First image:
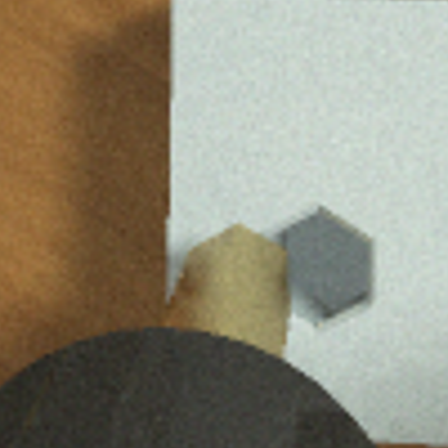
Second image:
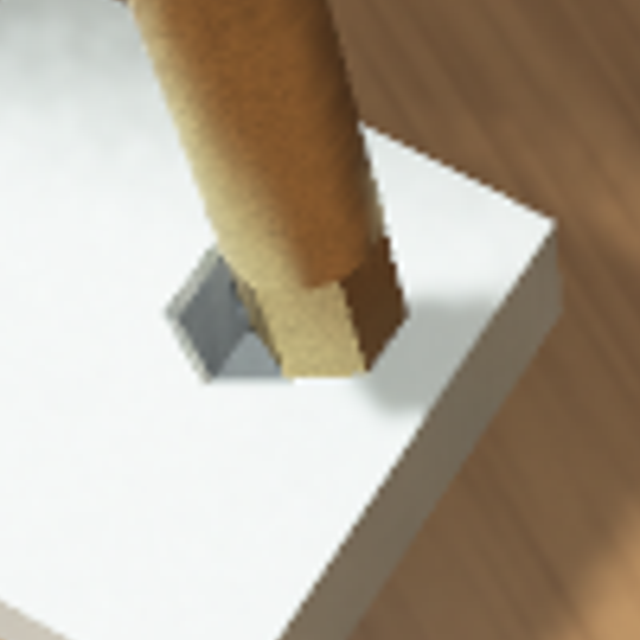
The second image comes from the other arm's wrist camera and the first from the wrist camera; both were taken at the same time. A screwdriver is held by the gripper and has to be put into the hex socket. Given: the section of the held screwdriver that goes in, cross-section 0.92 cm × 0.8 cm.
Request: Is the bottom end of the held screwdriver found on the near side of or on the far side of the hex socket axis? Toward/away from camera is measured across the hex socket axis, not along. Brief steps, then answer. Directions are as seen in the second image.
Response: Tip at (331, 324), hex socket at (255, 312)
Gap along the axis ≈ 3.7 mm
Pushed straight in, it lands at (338, 352)
Its miss has a component of 60.5 px to the near side
Scale that way ≈ 15.09 px/mm
Offset = 60.5 / 15.09 = 4.0 mm
=> near side

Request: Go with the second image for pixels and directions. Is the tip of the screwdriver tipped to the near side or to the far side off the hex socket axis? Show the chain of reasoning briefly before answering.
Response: Tip at (331, 324)
20 mm back along its center line: (263, 106)
If it were straight, that would be at (284, 148)
The difference has a component of 48.6 px to the far side
At about 17.03 px/mm, that's 48.6 / 17.03 = 2.9 mm
Its back end leans asin(2.9 / 20) = 8° that way, so its tip points to the near side
=> near side

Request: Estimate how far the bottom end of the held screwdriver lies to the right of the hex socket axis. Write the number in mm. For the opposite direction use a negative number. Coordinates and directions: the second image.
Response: +4.0

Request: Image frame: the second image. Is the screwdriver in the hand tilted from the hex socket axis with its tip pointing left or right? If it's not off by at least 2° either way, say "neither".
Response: neither
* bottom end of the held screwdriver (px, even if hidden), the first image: (239, 276)
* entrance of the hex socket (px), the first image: (315, 270)
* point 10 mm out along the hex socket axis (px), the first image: (296, 287)
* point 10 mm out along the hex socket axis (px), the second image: (229, 232)
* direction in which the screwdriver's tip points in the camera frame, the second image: [0.07, 0.50, 0.86]
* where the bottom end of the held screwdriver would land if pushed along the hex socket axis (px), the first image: (247, 270)

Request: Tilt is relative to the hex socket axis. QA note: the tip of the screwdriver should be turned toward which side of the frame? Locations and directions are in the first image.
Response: Right

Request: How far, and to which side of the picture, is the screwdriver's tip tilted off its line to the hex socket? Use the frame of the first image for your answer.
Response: 7° to the left
